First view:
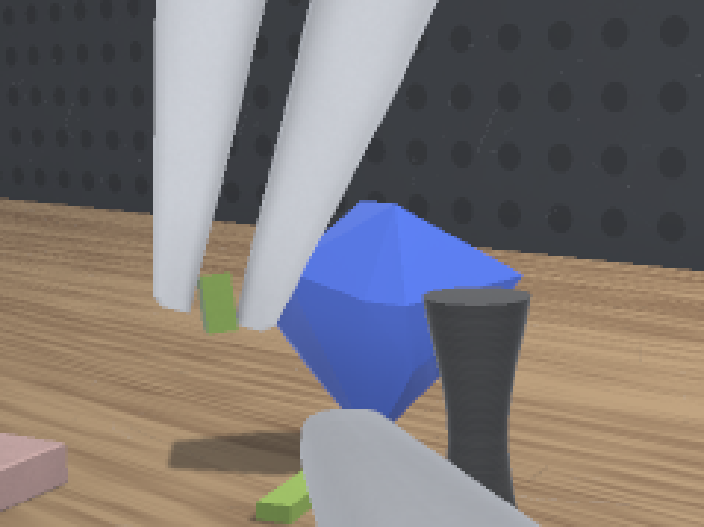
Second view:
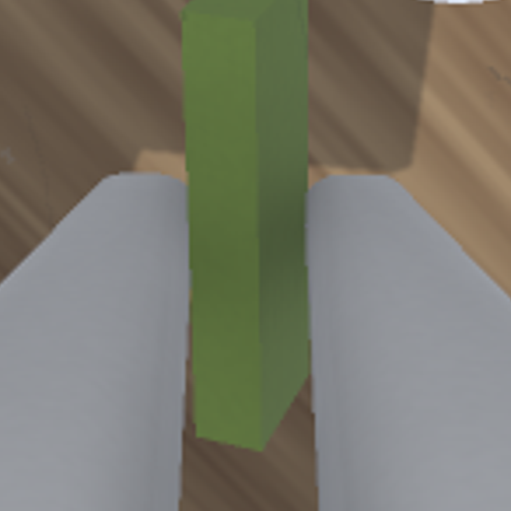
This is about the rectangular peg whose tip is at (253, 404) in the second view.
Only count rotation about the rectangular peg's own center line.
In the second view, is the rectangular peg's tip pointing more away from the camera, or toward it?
away

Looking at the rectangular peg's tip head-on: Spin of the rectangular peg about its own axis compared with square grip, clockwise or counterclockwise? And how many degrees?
21° counterclockwise
